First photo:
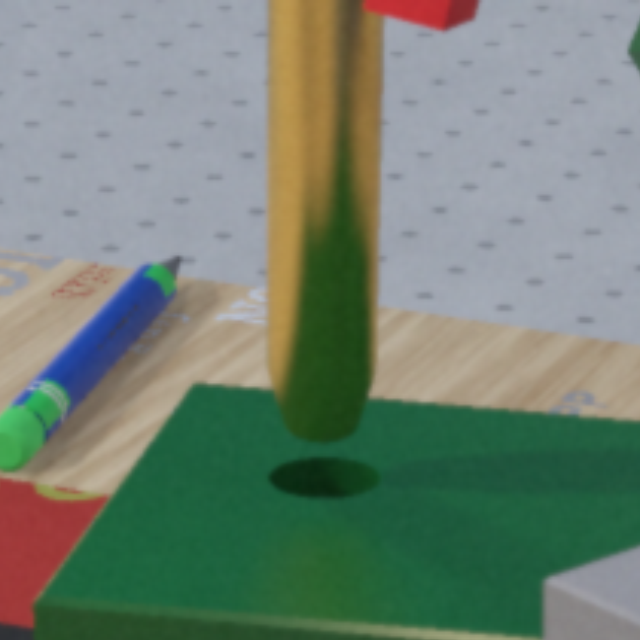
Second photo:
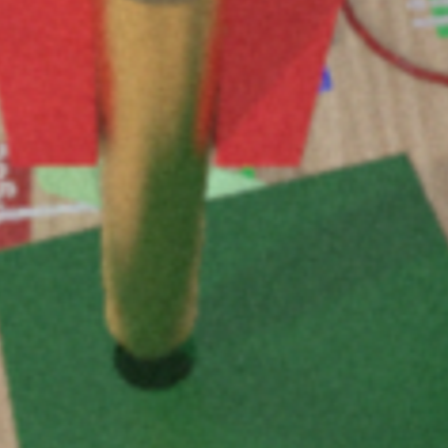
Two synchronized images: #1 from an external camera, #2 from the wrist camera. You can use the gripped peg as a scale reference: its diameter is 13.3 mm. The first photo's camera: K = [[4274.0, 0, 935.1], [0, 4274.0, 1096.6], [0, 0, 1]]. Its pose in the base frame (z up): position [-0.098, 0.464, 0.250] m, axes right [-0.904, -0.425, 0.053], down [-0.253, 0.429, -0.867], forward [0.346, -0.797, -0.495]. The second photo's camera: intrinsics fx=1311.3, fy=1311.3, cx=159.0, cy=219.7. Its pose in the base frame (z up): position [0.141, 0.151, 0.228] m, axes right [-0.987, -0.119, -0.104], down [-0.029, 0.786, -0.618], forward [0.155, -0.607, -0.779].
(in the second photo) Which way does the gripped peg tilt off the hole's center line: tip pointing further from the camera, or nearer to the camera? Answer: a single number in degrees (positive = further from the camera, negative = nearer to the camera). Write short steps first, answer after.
If it were straight, the gripped peg would be seen about 34° from end-on
It's seen about 23° from end-on
Its rear end leans 34 - 23 = 11° nearer to the camera, so its tip points further from the camera
Answer: 11

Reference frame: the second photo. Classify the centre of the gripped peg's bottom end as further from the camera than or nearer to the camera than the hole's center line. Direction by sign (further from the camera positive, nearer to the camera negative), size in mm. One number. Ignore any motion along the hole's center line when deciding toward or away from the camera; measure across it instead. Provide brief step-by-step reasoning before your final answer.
The second photo: tip at (150, 332), hole at (155, 354)
The first photo: tip at (321, 421), hole at (324, 477)
Let g be the gap along the axis, d the offset away from the second photo's camera, and s the offset to the right in the second photo
s ≈ -0.1 mm
In the second photo it looks 3.6 mm out along the axis: 0.55 g + 0.84 d = 3.6
In the first photo it looks 6.8 mm out along the axis: 0.93 g + 0.35 d - 0.1 s = 6.8
Solving: g = 7.5 mm, d = -0.7 mm
Answer: -0.7

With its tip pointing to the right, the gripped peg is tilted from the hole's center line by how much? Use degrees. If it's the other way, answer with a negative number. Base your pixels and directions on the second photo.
-5
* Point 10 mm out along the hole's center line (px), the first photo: (323, 401)
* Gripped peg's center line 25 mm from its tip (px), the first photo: (323, 245)
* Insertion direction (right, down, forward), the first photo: [-0.05, 0.87, 0.50]
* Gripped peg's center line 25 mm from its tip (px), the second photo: (152, 262)
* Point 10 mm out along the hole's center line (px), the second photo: (148, 319)
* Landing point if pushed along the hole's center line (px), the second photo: (155, 358)
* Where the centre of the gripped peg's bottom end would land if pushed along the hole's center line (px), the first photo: (322, 479)
